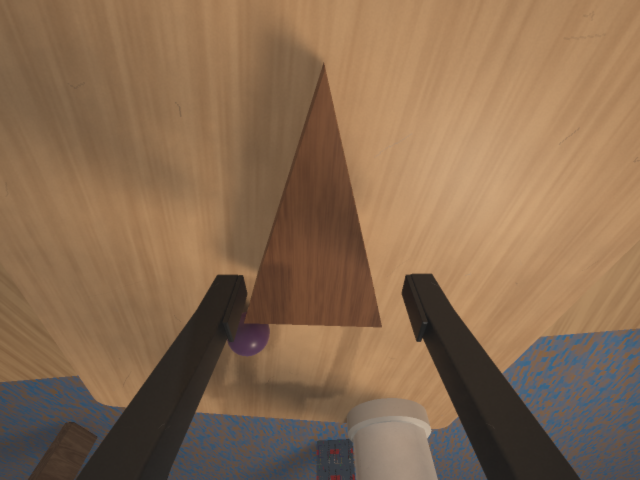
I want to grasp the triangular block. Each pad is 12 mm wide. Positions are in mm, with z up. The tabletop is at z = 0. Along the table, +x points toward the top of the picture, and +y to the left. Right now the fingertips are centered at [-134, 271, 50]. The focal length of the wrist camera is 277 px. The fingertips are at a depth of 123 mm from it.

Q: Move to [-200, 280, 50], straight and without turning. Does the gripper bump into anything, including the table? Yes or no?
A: No

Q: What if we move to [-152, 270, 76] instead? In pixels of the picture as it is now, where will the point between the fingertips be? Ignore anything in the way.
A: [327, 361]

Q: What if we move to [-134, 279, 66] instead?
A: [304, 312]
